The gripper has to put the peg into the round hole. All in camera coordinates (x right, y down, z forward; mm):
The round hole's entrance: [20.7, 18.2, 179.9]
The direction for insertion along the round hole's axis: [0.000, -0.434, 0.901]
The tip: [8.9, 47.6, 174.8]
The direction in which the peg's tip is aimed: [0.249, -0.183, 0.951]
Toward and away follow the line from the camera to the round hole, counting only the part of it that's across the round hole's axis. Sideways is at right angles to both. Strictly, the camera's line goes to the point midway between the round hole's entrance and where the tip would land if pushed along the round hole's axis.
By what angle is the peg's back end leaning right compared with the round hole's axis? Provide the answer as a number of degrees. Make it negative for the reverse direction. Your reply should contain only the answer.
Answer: -12
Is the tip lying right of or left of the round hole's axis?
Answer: left
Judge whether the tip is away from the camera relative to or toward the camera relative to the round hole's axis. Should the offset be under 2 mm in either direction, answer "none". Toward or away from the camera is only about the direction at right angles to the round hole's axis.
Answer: away
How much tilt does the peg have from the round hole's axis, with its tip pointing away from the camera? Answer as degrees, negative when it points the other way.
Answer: 17
